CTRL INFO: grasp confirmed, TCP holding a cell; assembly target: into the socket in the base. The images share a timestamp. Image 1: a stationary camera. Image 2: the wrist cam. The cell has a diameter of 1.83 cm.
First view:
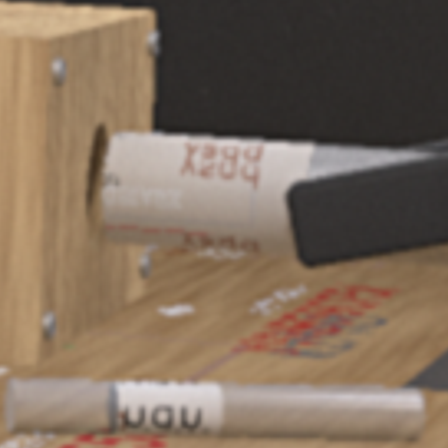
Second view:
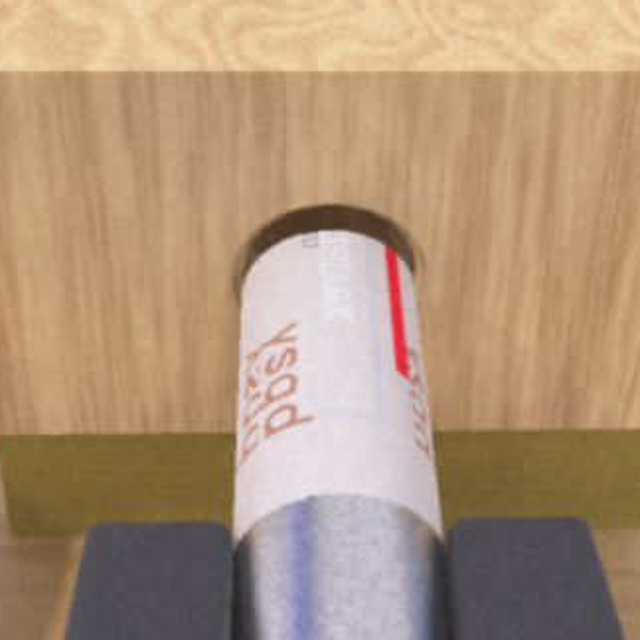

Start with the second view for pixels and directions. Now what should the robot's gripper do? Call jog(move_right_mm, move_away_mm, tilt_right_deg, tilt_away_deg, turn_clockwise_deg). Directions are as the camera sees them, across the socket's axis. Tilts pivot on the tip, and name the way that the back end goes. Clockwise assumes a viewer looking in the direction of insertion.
jog(0.2, 0.1, 0, 0, 0)
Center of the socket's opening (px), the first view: [98, 186]
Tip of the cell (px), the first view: [111, 187]
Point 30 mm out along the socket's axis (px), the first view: [276, 199]
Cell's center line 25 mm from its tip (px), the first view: [260, 197]
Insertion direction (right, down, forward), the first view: [-0.96, -0.03, 0.28]
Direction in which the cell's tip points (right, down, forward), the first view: [-0.96, -0.03, 0.27]
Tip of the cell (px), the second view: [328, 294]
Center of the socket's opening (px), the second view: [329, 280]
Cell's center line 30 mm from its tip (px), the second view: [337, 528]
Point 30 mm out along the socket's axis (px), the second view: [337, 507]
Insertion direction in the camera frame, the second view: [-0.03, -0.55, 0.84]
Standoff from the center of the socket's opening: 2.3 mm
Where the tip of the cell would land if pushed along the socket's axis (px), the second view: [328, 279]
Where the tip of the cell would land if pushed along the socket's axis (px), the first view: [98, 186]
